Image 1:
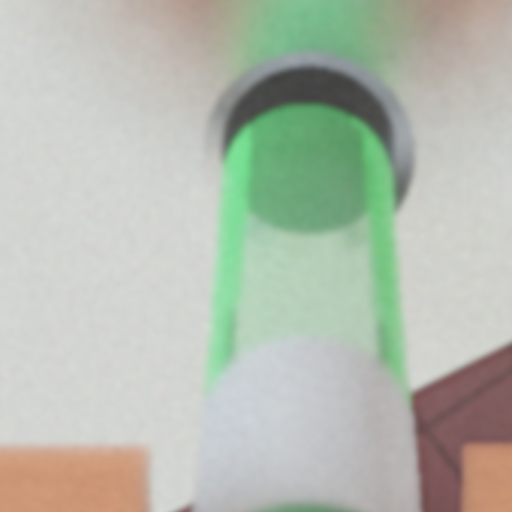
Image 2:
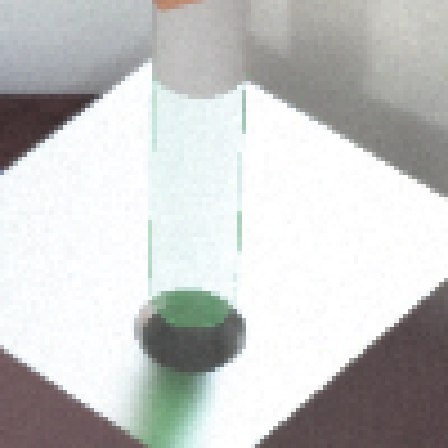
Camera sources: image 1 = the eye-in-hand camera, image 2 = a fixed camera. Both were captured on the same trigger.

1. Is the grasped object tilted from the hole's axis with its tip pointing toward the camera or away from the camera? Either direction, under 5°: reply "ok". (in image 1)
ok
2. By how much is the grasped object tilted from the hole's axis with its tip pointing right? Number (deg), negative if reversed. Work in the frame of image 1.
-0.8
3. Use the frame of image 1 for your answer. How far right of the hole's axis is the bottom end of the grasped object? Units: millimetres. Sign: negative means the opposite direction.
-0.1
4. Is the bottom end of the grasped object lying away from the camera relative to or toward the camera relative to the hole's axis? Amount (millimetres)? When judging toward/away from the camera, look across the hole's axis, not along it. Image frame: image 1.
0.0 mm
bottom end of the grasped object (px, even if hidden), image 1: [306, 181]
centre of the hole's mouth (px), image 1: [308, 156]
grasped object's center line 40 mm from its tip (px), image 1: [306, 477]
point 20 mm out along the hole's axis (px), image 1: [304, 267]
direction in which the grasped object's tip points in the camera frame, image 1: [0.00, -0.44, 0.90]
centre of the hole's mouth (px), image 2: [190, 330]
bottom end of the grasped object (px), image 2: [193, 297]
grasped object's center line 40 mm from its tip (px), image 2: [200, 31]
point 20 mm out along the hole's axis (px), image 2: [199, 200]
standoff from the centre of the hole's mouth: 5.1 mm
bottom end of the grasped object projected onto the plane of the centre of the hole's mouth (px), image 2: [191, 330]
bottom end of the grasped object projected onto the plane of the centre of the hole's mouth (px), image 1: [307, 155]
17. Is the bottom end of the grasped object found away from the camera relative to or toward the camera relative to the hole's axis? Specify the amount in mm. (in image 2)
away, 0.1 mm
